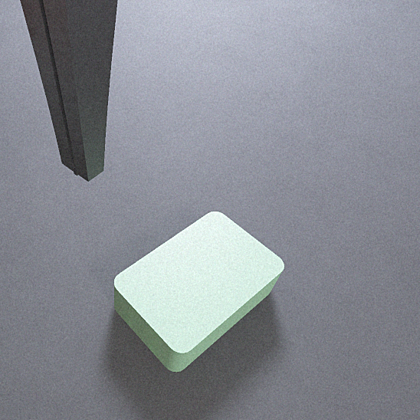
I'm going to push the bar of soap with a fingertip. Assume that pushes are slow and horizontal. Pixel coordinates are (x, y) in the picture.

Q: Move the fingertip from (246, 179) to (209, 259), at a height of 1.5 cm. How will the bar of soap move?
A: It slides along with almost no turn.
